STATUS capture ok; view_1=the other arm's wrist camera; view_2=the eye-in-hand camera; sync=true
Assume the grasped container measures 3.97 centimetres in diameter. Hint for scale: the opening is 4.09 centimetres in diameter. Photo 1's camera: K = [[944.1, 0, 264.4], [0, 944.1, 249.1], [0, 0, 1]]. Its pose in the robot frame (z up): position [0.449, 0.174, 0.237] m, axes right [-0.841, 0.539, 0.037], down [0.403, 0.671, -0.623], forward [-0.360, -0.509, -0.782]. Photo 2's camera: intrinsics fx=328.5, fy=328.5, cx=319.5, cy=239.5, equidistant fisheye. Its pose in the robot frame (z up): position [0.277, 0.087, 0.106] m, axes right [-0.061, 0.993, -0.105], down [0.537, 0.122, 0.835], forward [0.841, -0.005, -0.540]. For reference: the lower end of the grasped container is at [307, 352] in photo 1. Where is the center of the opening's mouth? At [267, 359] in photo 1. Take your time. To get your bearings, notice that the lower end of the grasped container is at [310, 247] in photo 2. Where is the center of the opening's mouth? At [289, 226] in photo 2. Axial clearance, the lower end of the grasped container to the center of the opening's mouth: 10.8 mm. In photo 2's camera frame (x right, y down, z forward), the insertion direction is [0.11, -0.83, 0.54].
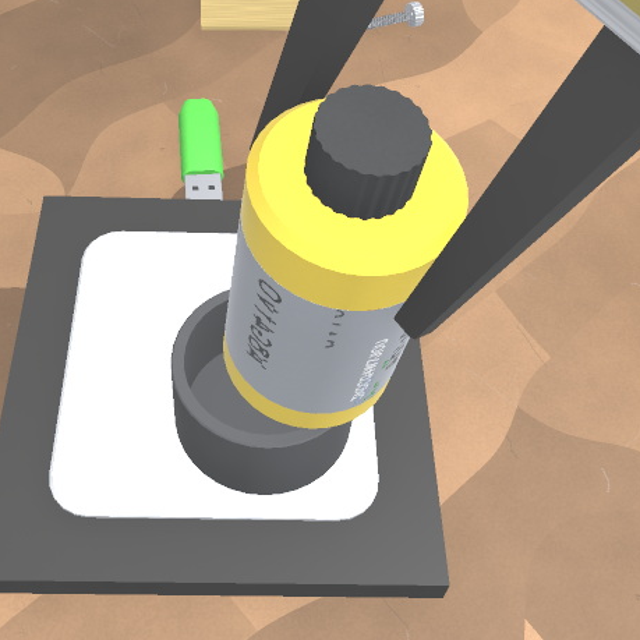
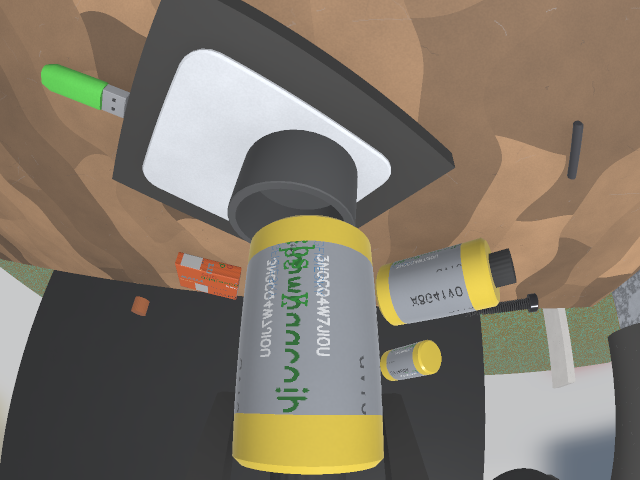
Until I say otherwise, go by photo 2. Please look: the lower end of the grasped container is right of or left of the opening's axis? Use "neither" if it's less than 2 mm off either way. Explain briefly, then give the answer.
Leading end at [310, 247], opening at [289, 226]
Gap along the axis ≈ 10.8 mm
Pushed straight in, it lands at [314, 221]
Its miss has a component of 23.2 px right
Scale that way ≈ 2.8 px/mm
Offset = 23.2 / 2.8 = 8.3 mm
=> right

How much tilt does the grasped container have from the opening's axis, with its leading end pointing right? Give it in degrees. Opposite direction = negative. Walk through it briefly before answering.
Leading end at [310, 247]
50 mm back along its center line: [308, 403]
If it were straight, that would be at [289, 401]
The difference has a component of 19.0 px right
At about 3.66 px/mm, that's 19.0 / 3.66 = 5.2 mm
Its tail end leans asin(5.2 / 50) = 6° that way, so its leading end points left
=> -6

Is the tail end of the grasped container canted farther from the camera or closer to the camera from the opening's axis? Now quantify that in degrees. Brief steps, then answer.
If it were straight, the grasped container would be seen about 59° from end-on
It's seen about 58° from end-on
Its tail end leans 59 - 58 = 1° closer to the camera, so its leading end points farther from the camera
=> closer, 1°

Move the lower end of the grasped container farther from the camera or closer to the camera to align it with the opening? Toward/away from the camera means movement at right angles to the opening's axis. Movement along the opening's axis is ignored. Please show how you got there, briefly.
Photo 2: leading end at [310, 247], opening at [289, 226]
Photo 1: leading end at [307, 352], opening at [267, 359]
Let g be the gap along the axis, d the offset away from photo 2's camera, and s the offset to the right in photo 2
s ≈ 8.3 mm
In photo 2 it looks 5.5 mm out along the axis: 0.83 g + 0.56 d - 0.02 s = 5.5
In photo 1 it looks 9.2 mm across the axis (right is positive): -0.85 d + 0.52 s = 9.2
Solving: g = 10.7 mm, d = -5.7 mm
=> farther
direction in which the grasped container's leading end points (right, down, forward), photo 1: [-0.10, 0.55, 0.83]
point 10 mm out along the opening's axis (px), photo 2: [285, 249]
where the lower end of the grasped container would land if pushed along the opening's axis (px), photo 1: [303, 376]
